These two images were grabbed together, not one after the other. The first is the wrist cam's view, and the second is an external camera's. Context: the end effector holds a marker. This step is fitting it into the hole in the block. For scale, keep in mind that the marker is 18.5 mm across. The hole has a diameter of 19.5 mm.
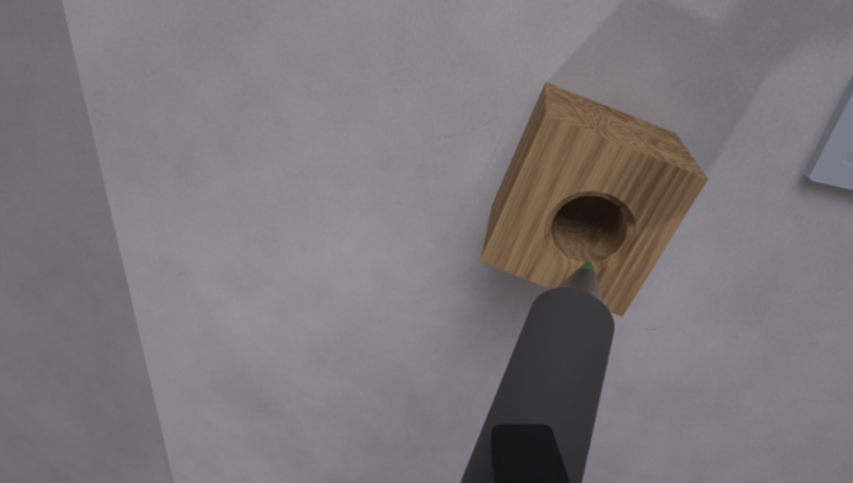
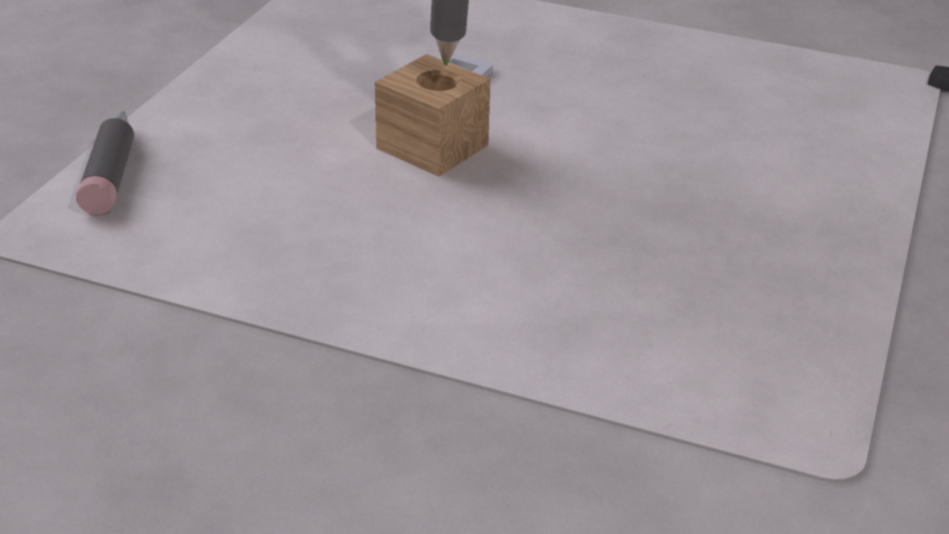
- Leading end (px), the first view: (588, 264)
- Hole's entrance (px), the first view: (589, 233)
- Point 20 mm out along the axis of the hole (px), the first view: (594, 269)
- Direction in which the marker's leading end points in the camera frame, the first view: [0.38, -0.52, 0.77]
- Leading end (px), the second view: (445, 64)
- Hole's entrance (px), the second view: (438, 80)
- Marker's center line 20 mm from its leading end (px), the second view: (447, 34)
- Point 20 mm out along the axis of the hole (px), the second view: (438, 45)
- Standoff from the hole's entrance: 1.00 cm
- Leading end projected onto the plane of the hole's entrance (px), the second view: (445, 81)
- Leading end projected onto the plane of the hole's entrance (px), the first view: (586, 246)

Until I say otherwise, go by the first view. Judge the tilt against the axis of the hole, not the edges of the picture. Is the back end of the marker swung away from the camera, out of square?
Yes

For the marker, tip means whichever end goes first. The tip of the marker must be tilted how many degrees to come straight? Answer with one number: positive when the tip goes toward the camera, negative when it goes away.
-4°

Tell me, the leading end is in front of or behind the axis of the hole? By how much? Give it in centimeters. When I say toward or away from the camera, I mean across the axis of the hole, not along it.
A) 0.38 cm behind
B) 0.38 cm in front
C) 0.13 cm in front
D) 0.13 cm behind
A

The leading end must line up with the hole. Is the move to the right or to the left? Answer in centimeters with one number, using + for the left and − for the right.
-0.13

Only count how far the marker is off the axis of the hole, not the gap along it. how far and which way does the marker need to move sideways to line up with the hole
1.3 mm right

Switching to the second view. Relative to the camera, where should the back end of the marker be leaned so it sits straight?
Away from the camera

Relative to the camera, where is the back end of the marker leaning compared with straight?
Toward the camera
